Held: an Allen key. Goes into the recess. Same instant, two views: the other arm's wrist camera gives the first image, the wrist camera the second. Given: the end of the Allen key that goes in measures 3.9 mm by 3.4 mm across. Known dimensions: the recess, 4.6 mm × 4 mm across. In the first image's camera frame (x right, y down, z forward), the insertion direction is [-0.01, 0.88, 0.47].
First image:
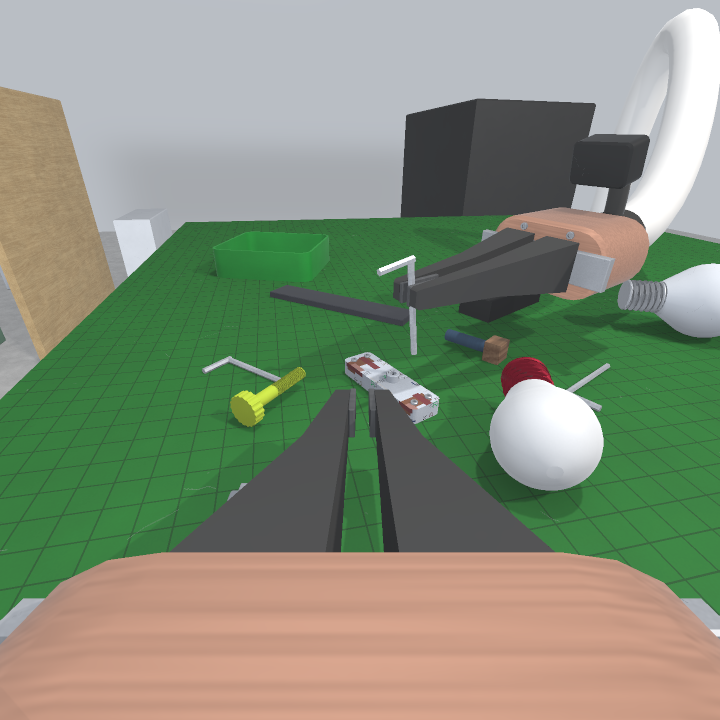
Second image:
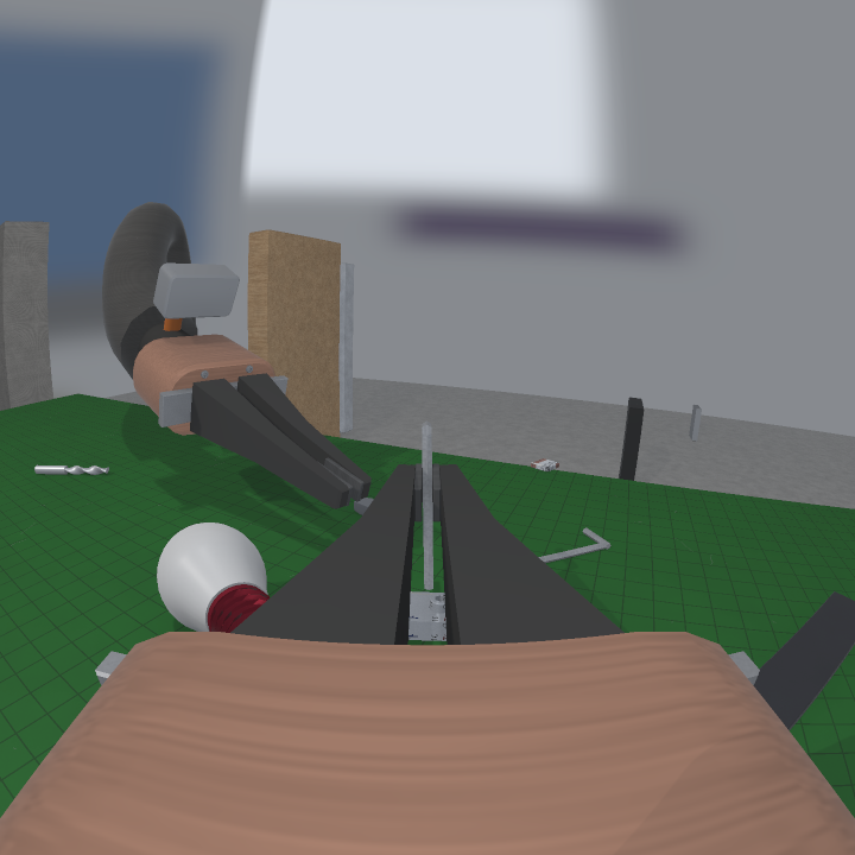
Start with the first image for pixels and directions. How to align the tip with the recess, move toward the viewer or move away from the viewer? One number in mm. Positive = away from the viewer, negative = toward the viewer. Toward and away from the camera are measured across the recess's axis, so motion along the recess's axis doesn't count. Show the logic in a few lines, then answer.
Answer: The first image: tip at (413, 353), recess at (392, 373)
The second image: tip at (428, 588), recess at (440, 598)
Let g be the gap along the axis, d the offset away from the first image's camera, and s the offset to the right in the first image
s ≈ 11.8 mm
In the first image it looks 12.4 mm out along the axis: 0.87 g + 0.5 d - 0.01 s = 12.4
In the second image it looks 3.5 mm out along the axis: 0.83 g - 0.36 d - 0.43 s = 3.5
Solving: g = 12.1 mm, d = 4.0 mm
Final answer: -4.0
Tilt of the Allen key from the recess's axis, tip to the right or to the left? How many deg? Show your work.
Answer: Tip at (413, 353)
50 mm back along its center line: (411, 276)
If it were straight, that would be at (420, 271)
The difference has a component of 9.2 px to the left
At about 1.88 px/mm, that's 9.2 / 1.88 = 4.9 mm
Its top leans asin(4.9 / 50) = 6° that way, so its tip points to the right
Final answer: right, 6°
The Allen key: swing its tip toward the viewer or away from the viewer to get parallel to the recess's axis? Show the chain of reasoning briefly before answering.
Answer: Tip at (413, 353)
50 mm back along its center line: (411, 276)
If it were straight, that would be at (420, 271)
The difference has a component of 3.8 px toward the viewer
At about 0.52 px/mm, that's 3.8 / 0.52 = 7.3 mm
Its top leans asin(7.3 / 50) = 8° that way, so its tip points away from the viewer
Final answer: toward
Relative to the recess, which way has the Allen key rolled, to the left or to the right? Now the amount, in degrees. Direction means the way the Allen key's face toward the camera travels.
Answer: Unclear from this view: probably between 5° left and 31° right. A closer look or another angle would help.
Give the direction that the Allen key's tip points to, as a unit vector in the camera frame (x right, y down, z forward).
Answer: [0.10, 0.81, 0.58]
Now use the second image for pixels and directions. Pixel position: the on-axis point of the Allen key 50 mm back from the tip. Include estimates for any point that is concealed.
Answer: (427, 456)
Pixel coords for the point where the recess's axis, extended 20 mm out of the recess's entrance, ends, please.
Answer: (442, 556)
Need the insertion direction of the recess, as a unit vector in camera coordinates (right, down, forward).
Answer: [-0.03, 0.97, 0.24]
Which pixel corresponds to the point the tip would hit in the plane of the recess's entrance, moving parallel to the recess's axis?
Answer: (427, 614)
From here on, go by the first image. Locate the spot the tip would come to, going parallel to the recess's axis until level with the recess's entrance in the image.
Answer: (412, 371)
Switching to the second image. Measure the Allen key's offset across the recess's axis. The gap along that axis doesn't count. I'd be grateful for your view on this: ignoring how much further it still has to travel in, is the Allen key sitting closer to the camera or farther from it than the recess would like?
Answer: closer
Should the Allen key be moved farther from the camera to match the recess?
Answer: Yes
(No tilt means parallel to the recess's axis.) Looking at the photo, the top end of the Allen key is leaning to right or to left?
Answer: left
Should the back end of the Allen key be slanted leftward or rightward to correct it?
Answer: It should be slanted rightward.
